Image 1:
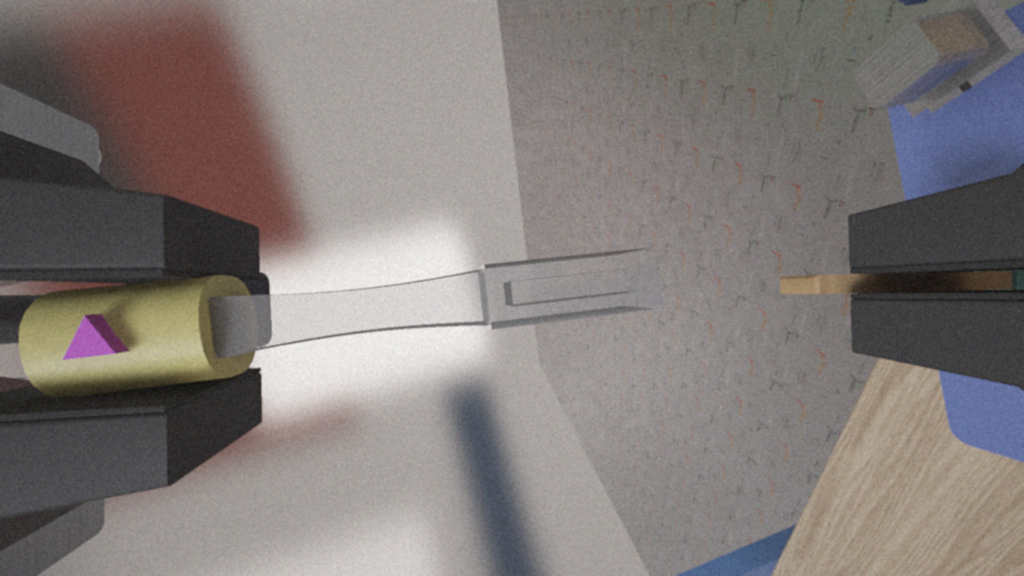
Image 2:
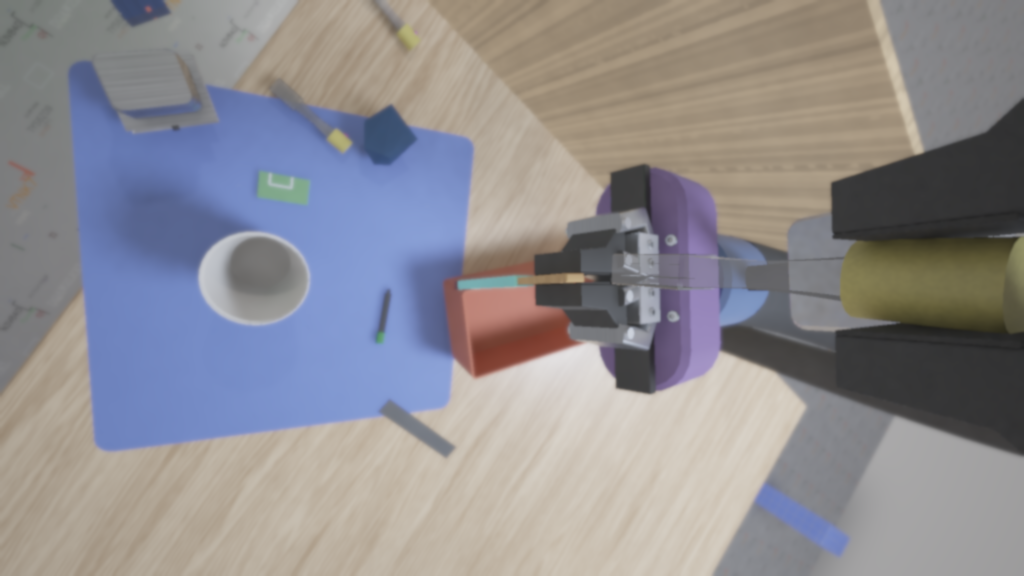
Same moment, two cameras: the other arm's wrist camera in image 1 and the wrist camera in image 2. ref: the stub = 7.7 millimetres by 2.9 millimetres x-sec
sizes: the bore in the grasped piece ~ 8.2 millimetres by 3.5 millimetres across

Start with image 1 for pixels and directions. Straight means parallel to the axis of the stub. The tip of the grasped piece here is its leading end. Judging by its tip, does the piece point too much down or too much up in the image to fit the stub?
up
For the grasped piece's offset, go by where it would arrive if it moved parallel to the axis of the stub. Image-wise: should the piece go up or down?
Down
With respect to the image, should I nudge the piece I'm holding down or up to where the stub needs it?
down
